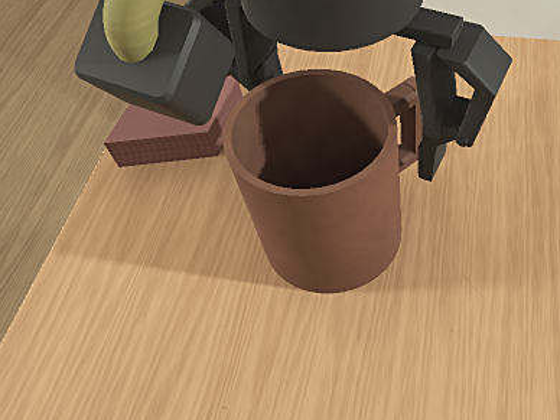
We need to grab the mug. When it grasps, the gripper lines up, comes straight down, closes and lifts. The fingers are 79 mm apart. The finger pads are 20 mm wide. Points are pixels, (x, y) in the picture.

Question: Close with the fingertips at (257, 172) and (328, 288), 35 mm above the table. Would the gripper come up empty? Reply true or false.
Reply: true
